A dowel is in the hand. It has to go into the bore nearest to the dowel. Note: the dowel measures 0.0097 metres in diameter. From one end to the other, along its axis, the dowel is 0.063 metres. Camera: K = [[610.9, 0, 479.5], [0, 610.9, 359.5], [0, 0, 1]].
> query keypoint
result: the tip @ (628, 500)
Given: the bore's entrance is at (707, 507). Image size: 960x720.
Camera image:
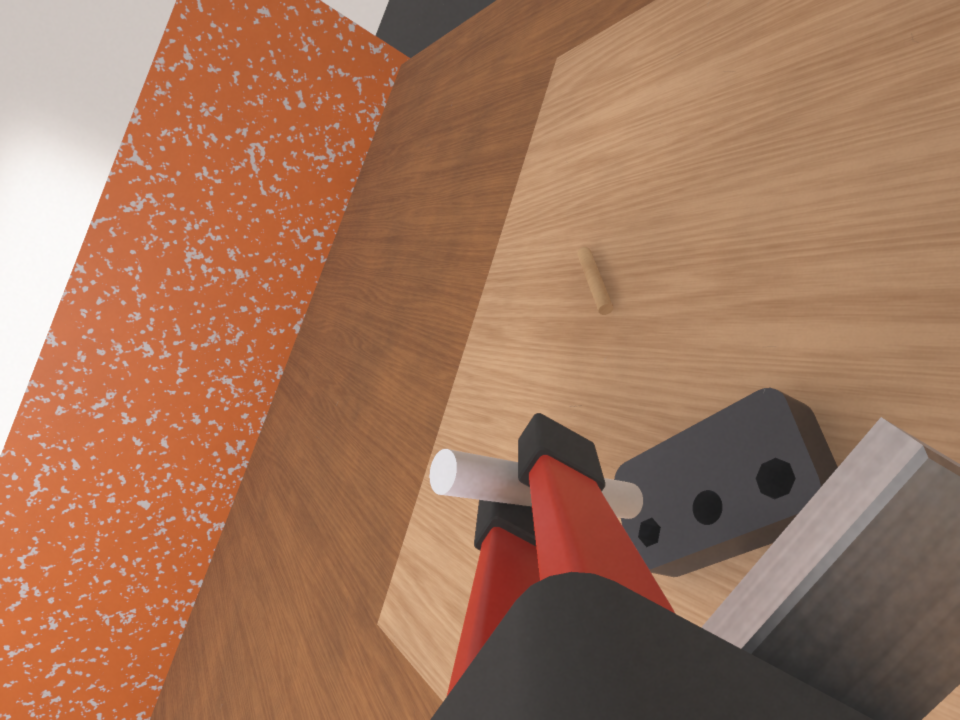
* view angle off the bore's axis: 37 deg
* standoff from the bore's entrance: 29.5 mm
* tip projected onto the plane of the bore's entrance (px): (696, 519)
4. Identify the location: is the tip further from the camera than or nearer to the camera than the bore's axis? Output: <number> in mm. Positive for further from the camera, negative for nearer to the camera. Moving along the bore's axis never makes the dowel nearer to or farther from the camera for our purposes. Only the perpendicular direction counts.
+2.7
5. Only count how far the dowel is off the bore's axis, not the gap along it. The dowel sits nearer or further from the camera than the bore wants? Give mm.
Further, 2.7 mm.
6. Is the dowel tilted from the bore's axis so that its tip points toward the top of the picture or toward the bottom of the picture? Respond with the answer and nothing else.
up
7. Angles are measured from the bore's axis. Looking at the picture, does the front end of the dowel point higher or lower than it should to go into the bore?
higher
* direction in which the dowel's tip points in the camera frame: [0.77, 0.23, 0.59]
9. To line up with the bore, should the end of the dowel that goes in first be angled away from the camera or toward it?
toward
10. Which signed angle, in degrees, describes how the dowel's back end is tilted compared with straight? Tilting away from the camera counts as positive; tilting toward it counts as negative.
-6°
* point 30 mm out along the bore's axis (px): (638, 486)
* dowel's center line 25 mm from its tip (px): (565, 490)
